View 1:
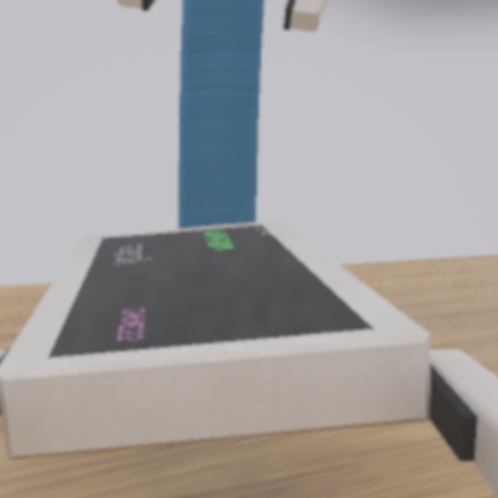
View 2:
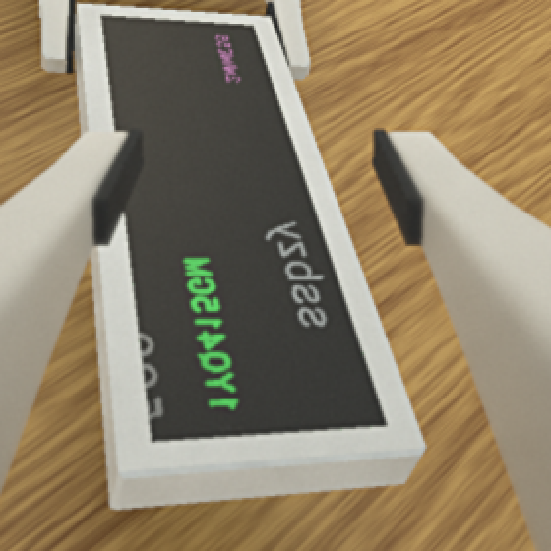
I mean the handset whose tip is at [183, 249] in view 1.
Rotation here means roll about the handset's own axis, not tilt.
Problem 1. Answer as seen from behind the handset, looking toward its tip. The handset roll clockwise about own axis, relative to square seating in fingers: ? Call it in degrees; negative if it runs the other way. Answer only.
-4
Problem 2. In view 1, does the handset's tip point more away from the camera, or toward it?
away
